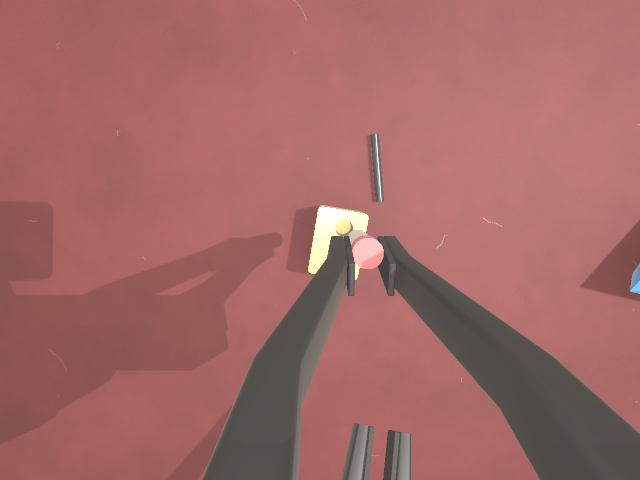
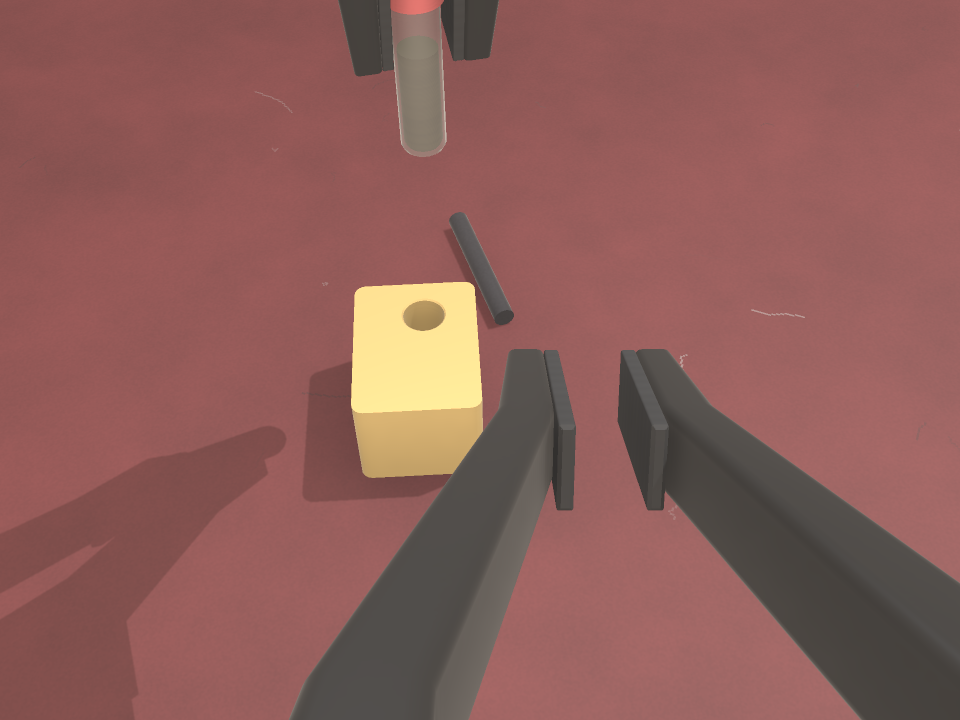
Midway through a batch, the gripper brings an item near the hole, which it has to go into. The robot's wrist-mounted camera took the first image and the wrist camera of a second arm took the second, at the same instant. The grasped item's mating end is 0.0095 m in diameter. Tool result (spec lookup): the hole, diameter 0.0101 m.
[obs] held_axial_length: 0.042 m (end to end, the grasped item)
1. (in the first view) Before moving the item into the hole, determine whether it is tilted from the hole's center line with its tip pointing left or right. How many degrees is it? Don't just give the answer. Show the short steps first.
Tip at (357, 239)
30 mm back along its center line: (364, 248)
If it were straight, that would be at (364, 248)
The difference has a component of 0.1 px right
At about 2.58 px/mm, that's 0.1 / 2.58 = 0.0 mm
Its tail end leans asin(0.0 / 30) = 0° that way
So: 0°
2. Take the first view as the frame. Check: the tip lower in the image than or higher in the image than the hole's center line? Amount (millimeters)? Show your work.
Tip at (357, 239), hole at (344, 228)
Gap along the axis ≈ 51.4 mm
Pushed straight in, it lands at (349, 228)
Its miss has a component of 0.3 px down in the image
Scale that way ≈ 1.7 px/mm
Offset = 0.3 / 1.7 = 0.2 mm
So: 0.2 mm lower
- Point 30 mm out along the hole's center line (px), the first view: (347, 234)
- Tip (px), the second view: (423, 143)
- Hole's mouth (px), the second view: (423, 314)
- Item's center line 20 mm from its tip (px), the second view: (418, 61)
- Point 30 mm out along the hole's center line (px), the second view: (416, 222)
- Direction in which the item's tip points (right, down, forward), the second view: [0.02, 0.65, 0.76]
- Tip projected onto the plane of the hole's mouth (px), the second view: (435, 312)
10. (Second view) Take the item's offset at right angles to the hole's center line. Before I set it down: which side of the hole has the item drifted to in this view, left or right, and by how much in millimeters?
Right, 2.9 millimeters
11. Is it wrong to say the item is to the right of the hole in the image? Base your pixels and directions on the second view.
No
